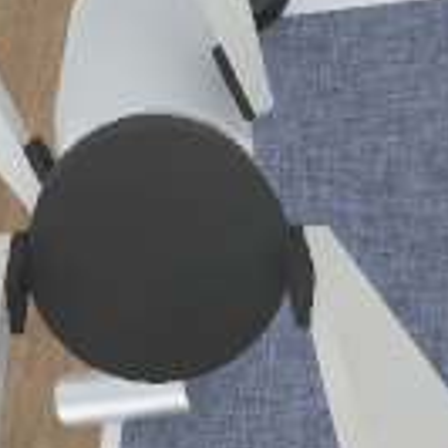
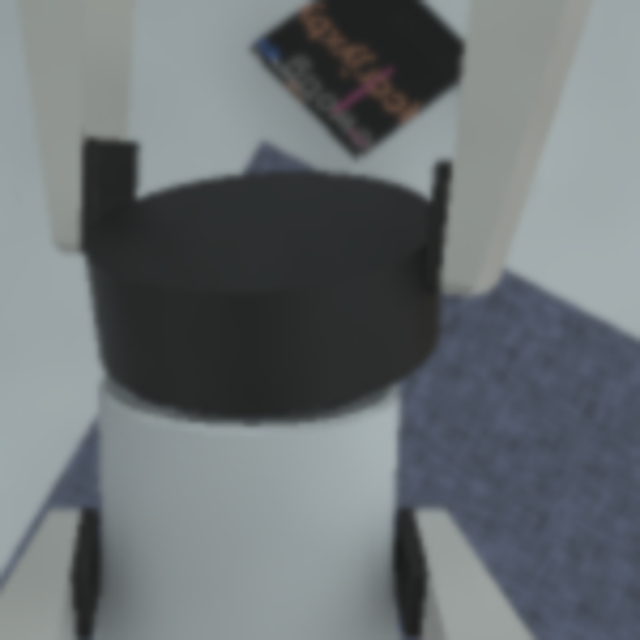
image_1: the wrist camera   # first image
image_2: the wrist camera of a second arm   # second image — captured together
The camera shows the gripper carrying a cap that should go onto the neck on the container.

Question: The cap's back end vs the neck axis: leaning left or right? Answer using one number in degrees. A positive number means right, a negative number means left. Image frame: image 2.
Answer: -4.4
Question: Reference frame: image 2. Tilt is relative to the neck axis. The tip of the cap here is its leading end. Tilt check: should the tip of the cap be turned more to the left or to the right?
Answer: left
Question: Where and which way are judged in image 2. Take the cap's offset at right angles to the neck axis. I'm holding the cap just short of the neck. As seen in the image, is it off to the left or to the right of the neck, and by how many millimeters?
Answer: To the right, 2.5 mm
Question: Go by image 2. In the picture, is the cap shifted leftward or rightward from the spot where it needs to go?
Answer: It's shifted rightward.
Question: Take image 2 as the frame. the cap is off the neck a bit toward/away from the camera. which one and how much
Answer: away, 2.5 mm
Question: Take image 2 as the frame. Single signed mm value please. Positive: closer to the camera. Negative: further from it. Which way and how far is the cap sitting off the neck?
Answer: -2.5
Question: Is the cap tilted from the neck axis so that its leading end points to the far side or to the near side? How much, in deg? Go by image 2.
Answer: far side, 9.1°
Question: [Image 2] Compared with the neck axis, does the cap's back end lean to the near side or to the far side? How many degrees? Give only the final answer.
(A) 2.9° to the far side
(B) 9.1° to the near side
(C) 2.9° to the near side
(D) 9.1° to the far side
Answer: B
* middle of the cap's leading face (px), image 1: [154, 235]
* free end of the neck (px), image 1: [160, 206]
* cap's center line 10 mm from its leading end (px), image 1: [157, 251]
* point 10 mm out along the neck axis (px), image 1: [162, 230]
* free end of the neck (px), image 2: [248, 379]
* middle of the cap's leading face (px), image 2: [268, 338]
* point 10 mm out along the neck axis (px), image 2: [248, 301]
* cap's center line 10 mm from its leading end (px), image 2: [263, 262]
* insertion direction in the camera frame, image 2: [0.00, 0.93, 0.36]
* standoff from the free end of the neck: 4.7 mm
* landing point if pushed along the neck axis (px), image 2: [267, 374]
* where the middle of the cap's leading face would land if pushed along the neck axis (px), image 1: [153, 223]
